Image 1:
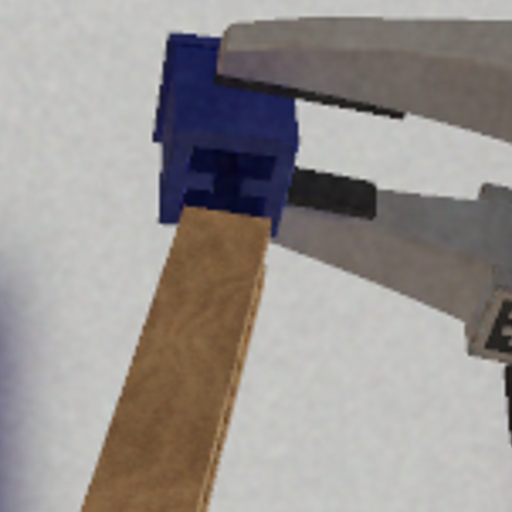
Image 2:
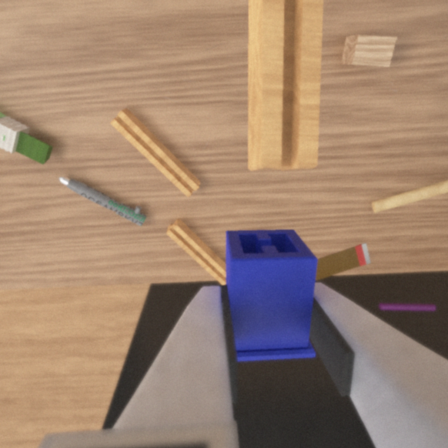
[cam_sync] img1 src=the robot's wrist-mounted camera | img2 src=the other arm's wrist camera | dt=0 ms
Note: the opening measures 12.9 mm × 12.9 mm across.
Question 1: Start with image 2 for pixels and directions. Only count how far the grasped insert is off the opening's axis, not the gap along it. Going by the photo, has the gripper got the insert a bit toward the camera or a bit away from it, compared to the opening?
A bit away from the camera, 1.4 mm.
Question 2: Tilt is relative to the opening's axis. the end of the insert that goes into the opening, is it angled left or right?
right
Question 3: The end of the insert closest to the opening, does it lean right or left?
It leans right.
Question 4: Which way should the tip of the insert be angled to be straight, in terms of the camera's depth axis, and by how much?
Away from the camera, 10.9°
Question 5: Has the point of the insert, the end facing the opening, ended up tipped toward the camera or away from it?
Toward the camera
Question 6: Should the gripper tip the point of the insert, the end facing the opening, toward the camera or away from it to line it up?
Away from it
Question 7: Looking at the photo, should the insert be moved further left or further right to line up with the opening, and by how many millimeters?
Further left, 2.3 mm
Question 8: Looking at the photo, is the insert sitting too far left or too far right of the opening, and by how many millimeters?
Too far right, 2.3 mm
